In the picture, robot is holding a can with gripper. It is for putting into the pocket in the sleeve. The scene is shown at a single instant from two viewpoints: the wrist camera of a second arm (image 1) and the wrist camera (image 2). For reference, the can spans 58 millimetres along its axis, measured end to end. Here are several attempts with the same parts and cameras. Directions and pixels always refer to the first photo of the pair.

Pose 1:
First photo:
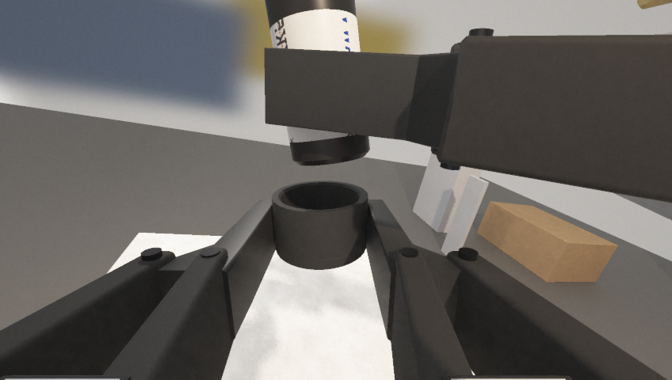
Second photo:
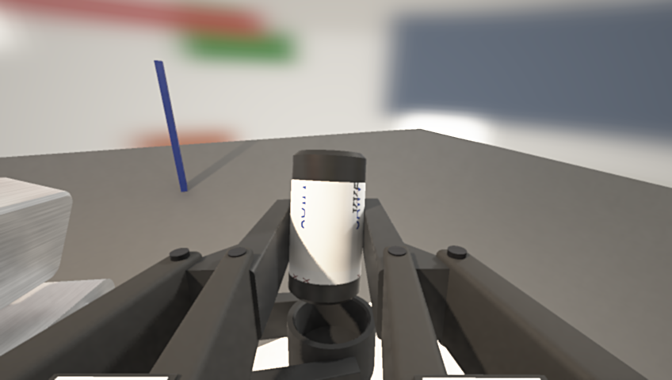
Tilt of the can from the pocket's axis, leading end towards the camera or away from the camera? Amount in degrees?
4 degrees towards
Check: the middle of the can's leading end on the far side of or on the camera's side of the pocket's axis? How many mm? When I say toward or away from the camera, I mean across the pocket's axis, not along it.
4.6 mm to the camera's side
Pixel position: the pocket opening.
(320, 193)

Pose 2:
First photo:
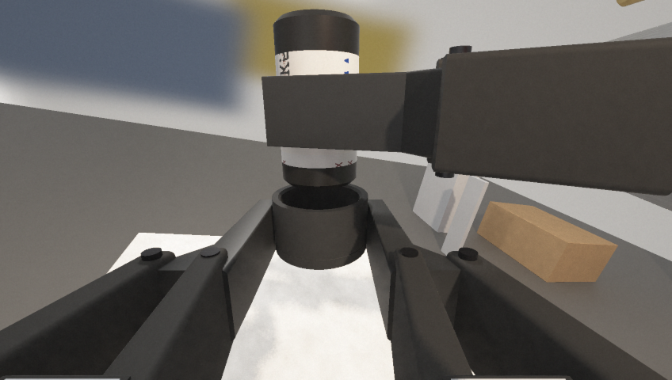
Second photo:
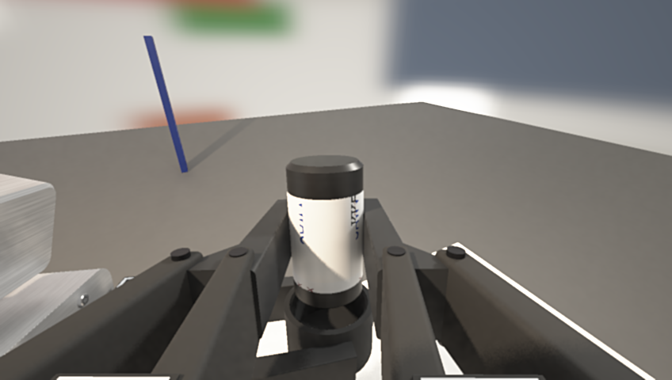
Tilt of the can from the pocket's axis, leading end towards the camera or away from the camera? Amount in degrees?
0 degrees
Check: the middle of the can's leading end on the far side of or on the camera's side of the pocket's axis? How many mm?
0.0 mm
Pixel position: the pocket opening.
(320, 193)

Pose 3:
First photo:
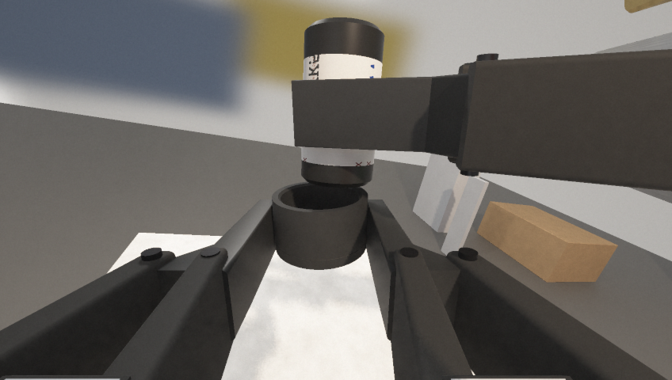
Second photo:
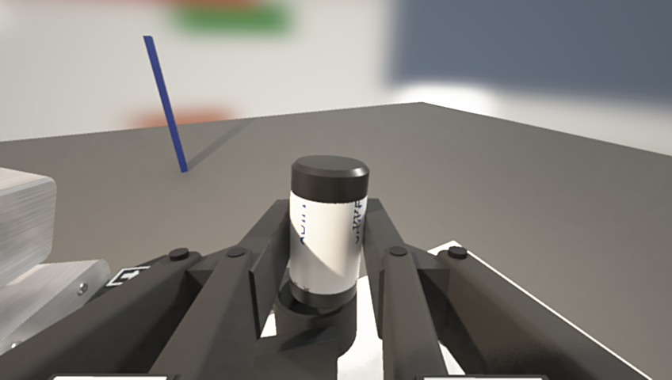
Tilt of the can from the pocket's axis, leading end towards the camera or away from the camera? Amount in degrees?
4 degrees towards
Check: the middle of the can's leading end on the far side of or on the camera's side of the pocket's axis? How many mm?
2.6 mm to the far side
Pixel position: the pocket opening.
(320, 193)
